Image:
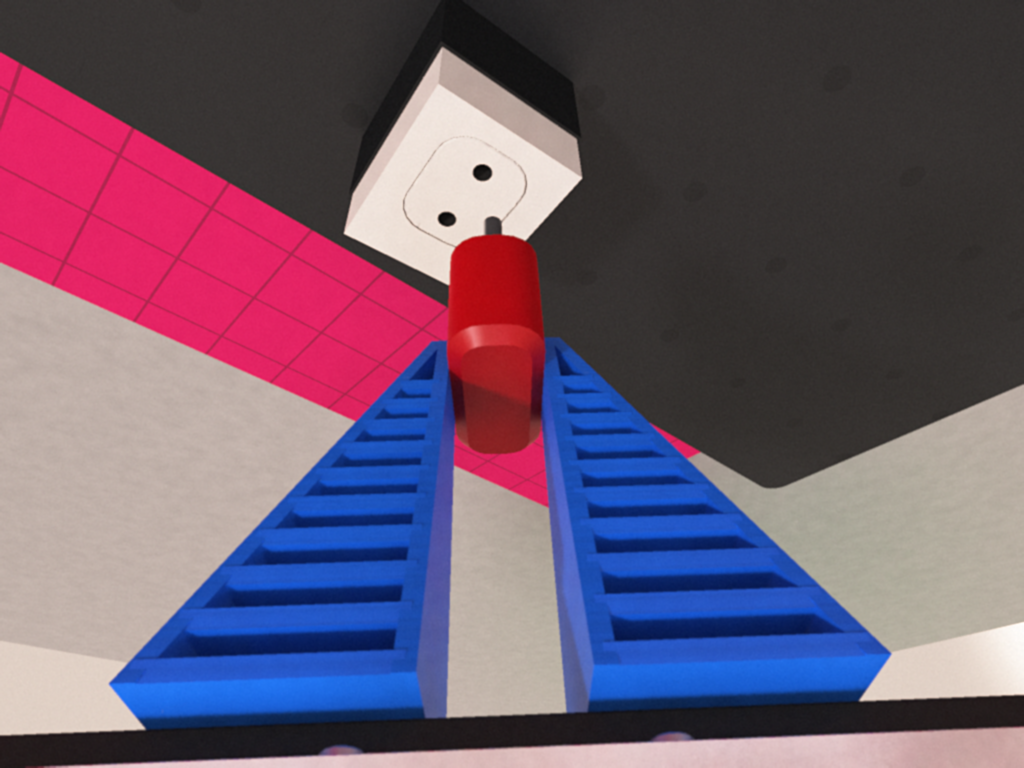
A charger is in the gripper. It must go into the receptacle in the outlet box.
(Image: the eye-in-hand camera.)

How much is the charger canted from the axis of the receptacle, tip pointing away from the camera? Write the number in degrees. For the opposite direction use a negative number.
0
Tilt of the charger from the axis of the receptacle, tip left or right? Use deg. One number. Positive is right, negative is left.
-1
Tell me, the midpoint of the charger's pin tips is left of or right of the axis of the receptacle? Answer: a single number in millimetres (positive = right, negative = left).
8.1
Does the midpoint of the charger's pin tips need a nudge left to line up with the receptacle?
yes
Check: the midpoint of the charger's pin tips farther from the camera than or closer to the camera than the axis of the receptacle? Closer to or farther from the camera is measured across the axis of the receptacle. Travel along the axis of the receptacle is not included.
closer
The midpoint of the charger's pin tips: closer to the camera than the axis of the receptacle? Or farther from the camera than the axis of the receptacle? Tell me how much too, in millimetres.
closer, 9.3 mm
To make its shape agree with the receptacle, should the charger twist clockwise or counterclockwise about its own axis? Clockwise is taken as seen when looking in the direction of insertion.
clockwise
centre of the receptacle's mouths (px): (464, 196)
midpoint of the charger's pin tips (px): (493, 254)
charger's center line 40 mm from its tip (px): (497, 384)
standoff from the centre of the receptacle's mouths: 35.7 mm
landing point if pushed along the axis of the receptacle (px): (493, 169)
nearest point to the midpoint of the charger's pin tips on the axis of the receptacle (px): (459, 282)
